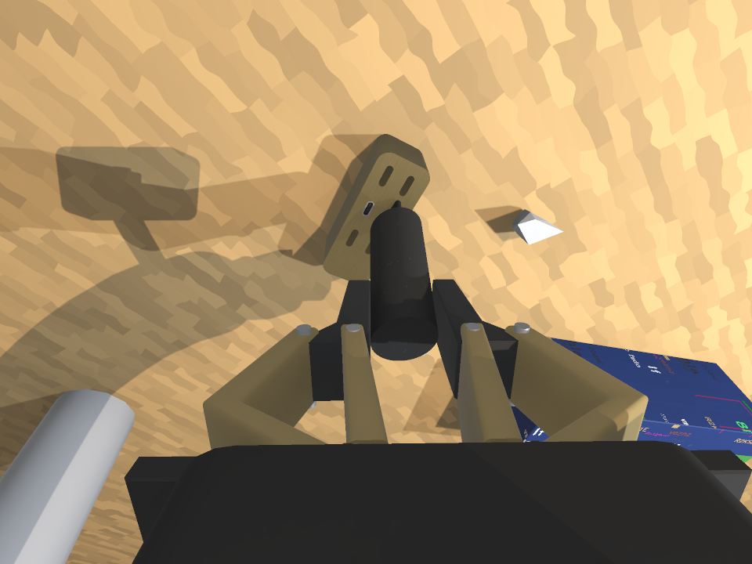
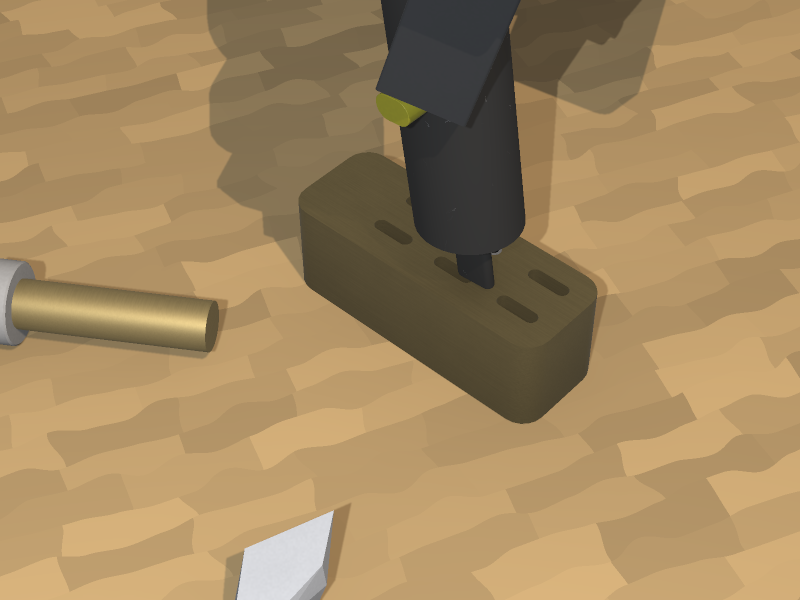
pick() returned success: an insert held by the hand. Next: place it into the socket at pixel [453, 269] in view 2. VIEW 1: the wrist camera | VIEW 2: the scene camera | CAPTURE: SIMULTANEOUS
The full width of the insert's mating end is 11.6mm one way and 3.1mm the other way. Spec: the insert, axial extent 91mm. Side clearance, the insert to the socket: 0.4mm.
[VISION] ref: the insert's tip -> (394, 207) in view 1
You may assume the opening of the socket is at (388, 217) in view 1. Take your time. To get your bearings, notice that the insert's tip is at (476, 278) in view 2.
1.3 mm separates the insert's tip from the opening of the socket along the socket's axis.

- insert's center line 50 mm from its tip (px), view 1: (398, 269)
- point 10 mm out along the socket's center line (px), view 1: (389, 226)
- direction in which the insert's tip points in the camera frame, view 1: [-0.01, -0.70, 0.71]
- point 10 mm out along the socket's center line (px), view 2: (454, 241)
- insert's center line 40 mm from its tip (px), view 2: (461, 155)
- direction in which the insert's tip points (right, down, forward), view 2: [0.12, 0.73, 0.67]
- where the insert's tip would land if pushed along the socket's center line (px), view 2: (476, 282)
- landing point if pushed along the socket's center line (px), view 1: (393, 206)
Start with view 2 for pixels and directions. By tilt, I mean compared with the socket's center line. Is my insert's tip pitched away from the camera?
No.
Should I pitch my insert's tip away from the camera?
Yes.
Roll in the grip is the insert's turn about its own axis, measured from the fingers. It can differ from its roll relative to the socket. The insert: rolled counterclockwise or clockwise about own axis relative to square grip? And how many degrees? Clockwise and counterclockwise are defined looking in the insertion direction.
clockwise, 29°
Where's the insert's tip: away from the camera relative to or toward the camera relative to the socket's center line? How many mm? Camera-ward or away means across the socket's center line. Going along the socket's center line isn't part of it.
toward, 4.4 mm
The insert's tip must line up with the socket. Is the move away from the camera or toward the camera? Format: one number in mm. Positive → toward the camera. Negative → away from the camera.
-4.4
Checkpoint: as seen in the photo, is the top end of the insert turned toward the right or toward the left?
left
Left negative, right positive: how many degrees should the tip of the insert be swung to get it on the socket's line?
-7°
